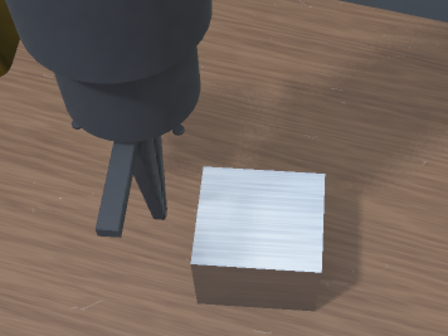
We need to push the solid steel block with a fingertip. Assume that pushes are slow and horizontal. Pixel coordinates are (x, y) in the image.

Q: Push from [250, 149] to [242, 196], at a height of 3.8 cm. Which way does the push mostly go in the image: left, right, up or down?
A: down

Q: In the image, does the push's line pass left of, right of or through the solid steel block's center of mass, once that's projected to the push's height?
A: Left of it

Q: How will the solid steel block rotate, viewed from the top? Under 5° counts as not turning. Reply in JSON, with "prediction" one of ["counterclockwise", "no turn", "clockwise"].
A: {"prediction": "counterclockwise"}
